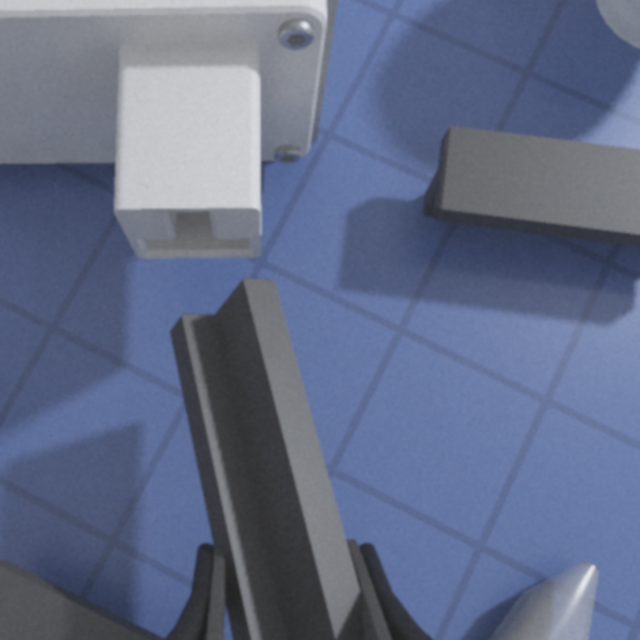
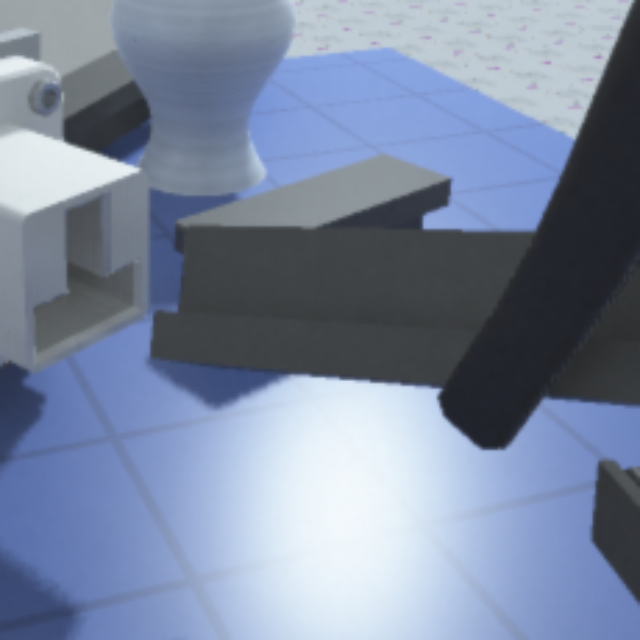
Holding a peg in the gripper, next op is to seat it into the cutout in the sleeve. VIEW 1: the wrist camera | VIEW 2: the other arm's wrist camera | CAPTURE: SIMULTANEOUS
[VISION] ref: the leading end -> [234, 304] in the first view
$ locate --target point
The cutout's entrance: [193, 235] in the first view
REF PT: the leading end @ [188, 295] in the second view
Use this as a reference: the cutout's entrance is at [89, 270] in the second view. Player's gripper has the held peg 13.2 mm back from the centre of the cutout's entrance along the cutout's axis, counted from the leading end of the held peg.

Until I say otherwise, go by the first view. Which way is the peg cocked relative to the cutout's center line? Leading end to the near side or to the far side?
Far side
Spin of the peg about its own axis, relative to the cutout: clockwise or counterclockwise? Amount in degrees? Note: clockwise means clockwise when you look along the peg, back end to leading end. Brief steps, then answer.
Across its leading end, its midline runs from [190, 302] to [276, 305]
Matched to the cutout, that would run from [187, 314] to [282, 293]
So it's rolled about 29° clockwise
=> 29° clockwise
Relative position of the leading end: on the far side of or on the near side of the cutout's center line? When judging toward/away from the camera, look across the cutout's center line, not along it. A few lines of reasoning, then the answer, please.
The first view: leading end at [234, 304], cutout at [193, 235]
The second view: leading end at [188, 295], cutout at [89, 270]
Let g be the gap along the axis, d the offset away from the first view's camera, and s the offset to the right in the first view
s ≈ 8.3 mm
In the first view it looks 13.0 mm out along the axis: 0.93 g + 0.36 d - 0.01 s = 13.0
In the second view it looks -2.6 mm across the axis (down is positive): 0.85 d - 0.52 s = -2.6
Solving: g = 13.3 mm, d = 2.0 mm
=> Far side
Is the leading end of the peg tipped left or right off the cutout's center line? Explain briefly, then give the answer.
Leading end at [234, 304]
50 mm back along its center line: [297, 557]
If it were straight, that would be at [234, 565]
The difference has a component of 58.8 px right
At about 5.59 px/mm, that's 58.8 / 5.59 = 10.5 mm
Its back end leans asin(10.5 / 50) = 12° that way, so its leading end points left
=> Left
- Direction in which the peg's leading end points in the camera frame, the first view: [-0.22, -0.91, 0.36]
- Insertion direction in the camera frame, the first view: [0.00, -0.99, 0.16]
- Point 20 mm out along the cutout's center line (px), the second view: [186, 312]
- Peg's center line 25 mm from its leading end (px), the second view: [342, 303]
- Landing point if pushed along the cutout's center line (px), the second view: [126, 268]
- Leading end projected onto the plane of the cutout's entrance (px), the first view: [235, 240]
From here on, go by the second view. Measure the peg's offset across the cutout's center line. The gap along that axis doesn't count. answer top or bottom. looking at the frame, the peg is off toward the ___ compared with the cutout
top
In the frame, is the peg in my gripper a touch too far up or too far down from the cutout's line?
up
